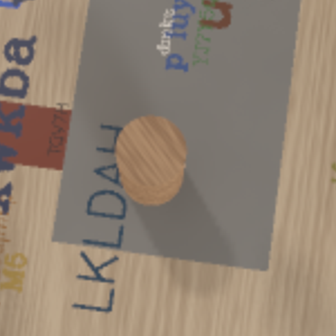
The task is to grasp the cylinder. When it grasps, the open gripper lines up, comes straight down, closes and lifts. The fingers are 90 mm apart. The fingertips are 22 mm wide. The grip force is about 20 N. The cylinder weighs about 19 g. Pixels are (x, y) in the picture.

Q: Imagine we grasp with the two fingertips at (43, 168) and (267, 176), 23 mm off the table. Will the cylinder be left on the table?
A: No.
